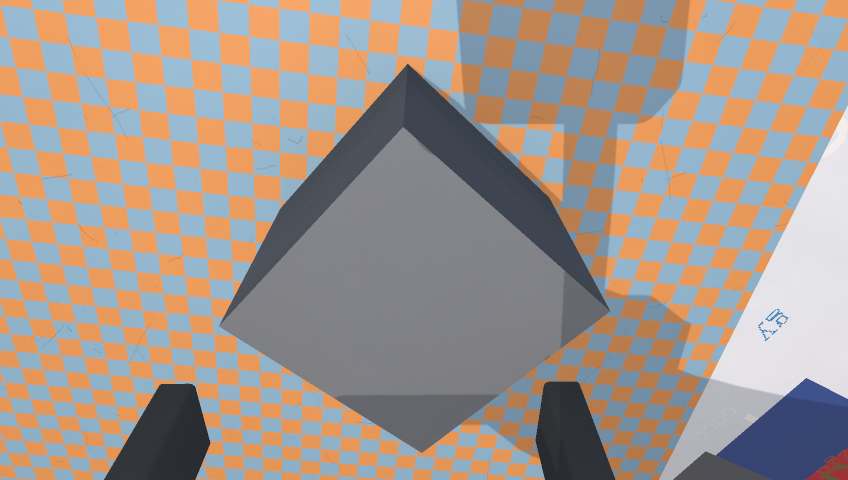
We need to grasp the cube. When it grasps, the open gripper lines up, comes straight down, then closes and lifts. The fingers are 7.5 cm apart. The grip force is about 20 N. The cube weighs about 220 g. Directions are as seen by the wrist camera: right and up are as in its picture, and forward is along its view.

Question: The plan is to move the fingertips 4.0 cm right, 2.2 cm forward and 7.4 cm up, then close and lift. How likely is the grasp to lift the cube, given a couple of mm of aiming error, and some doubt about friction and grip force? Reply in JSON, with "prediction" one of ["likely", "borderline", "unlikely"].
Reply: {"prediction": "unlikely"}

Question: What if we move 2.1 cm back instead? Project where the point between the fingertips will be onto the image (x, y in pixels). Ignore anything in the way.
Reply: [360, 451]
